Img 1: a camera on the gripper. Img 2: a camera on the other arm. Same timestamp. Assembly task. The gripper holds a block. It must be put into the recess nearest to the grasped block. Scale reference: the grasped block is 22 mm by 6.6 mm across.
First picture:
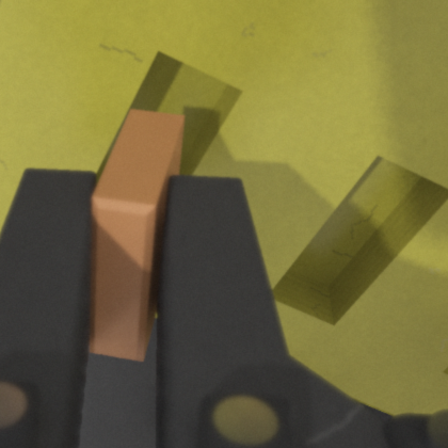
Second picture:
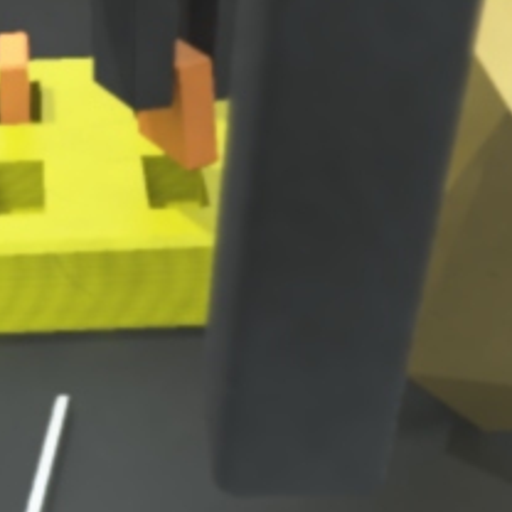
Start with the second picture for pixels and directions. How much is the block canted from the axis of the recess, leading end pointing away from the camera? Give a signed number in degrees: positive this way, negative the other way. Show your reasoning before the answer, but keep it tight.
Leading end at (178, 150)
10 mm back along its center line: (173, 102)
If it were straight, that would be at (178, 101)
The difference has a component of 0.7 px closer to the camera
At about 1.86 px/mm, that's 0.7 / 1.86 = 0.4 mm
Its tail end leans asin(0.4 / 10) = 2° that way, so its leading end points farther from the camera
Final answer: 2
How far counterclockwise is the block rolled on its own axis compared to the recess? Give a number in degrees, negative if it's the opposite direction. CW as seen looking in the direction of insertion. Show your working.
Across its leading end, its midline runs from (166, 153) to (189, 146)
Matched to the recess, that would run from (165, 152) to (190, 148)
So it's rolled about 22° counterclockwise
Final answer: 22
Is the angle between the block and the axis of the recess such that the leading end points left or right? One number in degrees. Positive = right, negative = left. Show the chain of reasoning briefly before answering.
Leading end at (178, 150)
10 mm back along its center line: (173, 102)
If it were straight, that would be at (178, 101)
The difference has a component of 4.9 px left
At about 5.16 px/mm, that's 4.9 / 5.16 = 0.9 mm
Its tail end leans asin(0.9 / 10) = 5° that way, so its leading end points right
Final answer: 5
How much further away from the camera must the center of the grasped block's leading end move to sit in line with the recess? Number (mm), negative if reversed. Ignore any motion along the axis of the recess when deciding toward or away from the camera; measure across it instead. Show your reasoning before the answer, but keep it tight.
The second picture: leading end at (178, 150), recess at (174, 180)
The first picture: leading end at (152, 187), recess at (153, 157)
Let g be the gap along the axis, d the offset away from the second picture's camera, and s the offset to the right in the second picture
s ≈ 0.7 mm
In the second picture it looks 5.8 mm out along the axis: 0.92 g + 0.39 d = 5.8
In the first picture it looks 3.8 mm out along the axis: 0.5 g - 0.79 d + 0.35 s = 3.8
Solving: g = 6.5 mm, d = -0.4 mm
Final answer: 0.4
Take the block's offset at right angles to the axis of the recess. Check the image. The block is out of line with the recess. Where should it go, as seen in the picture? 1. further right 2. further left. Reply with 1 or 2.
2
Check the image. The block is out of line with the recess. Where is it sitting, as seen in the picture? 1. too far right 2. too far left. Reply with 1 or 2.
1
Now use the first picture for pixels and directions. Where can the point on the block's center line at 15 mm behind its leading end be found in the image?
(130, 253)
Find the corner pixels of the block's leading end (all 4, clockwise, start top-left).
(137, 112), (178, 117), (165, 253), (130, 247)
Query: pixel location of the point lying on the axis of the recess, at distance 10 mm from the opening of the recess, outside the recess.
(147, 196)
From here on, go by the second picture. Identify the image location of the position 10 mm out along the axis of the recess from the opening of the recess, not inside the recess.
(174, 132)
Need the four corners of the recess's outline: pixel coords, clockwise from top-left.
(140, 155), (197, 152), (210, 207), (149, 209)
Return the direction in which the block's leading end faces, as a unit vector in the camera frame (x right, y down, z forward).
[0.14, 0.81, 0.57]
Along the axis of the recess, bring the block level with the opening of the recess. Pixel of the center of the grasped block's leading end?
(177, 181)
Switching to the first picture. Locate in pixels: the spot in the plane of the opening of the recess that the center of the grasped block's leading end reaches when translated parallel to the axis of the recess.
(156, 162)
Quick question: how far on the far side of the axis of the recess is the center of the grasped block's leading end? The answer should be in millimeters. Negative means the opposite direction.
0.7
